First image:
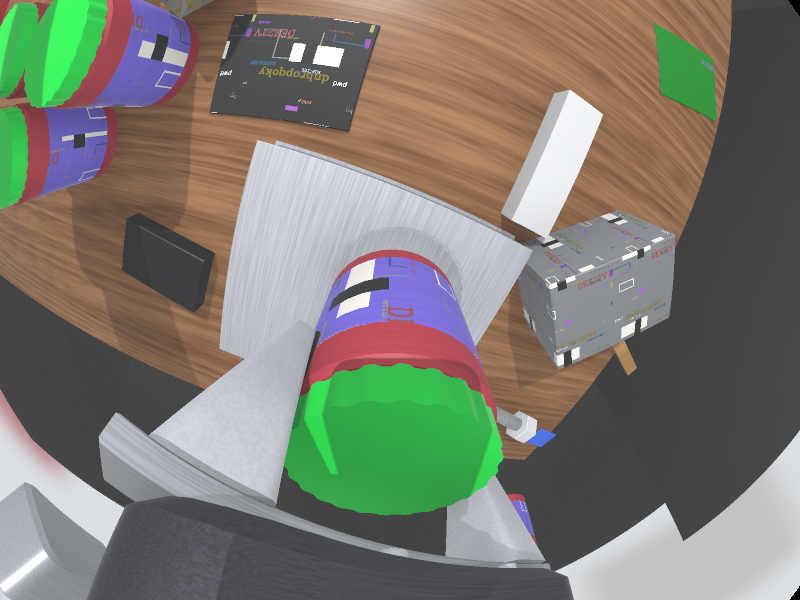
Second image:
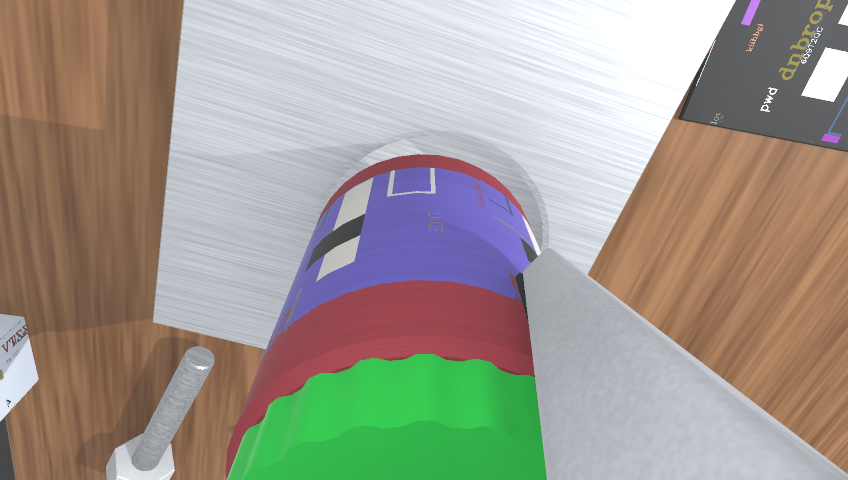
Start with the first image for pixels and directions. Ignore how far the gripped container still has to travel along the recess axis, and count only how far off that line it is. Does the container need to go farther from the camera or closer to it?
Closer to the camera, by 2.5 mm.

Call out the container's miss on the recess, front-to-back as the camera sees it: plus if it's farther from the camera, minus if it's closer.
+2.5 mm

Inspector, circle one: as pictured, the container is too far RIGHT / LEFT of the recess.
Left

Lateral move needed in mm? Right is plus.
2.6 mm

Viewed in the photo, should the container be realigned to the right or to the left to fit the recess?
Right
